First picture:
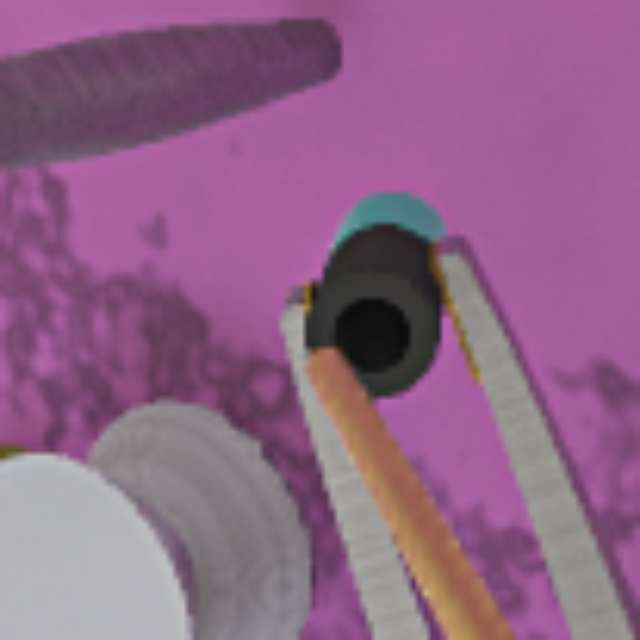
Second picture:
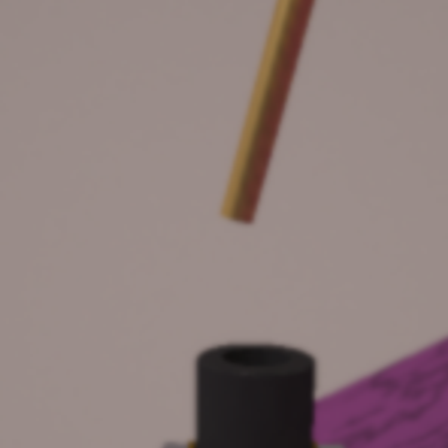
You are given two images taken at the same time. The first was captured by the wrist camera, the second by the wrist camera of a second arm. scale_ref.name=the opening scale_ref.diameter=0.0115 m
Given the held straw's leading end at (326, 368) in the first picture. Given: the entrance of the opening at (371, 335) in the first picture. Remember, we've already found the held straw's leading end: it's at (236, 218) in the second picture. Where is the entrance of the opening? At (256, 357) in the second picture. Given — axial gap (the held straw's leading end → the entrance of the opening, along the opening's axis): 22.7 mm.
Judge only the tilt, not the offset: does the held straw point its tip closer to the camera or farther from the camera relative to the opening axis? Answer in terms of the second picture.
Farther
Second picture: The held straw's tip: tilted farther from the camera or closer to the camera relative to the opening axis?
Farther
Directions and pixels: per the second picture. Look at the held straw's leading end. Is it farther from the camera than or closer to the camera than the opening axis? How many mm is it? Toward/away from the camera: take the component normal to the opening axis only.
3.1 mm farther
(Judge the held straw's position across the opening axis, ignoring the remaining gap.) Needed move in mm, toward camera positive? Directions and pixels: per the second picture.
3.1 mm
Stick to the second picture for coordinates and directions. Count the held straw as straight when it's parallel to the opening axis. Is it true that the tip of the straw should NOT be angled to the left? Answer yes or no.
yes
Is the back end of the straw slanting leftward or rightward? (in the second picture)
It slants rightward.
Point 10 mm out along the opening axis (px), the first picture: (367, 354)
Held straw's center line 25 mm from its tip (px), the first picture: (361, 427)
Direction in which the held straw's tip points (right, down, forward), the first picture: [-0.23, -0.32, 0.92]
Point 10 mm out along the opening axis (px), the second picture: (257, 298)
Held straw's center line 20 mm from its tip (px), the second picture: (269, 97)
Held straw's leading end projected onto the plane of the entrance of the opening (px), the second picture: (233, 351)
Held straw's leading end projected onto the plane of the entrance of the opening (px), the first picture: (340, 323)
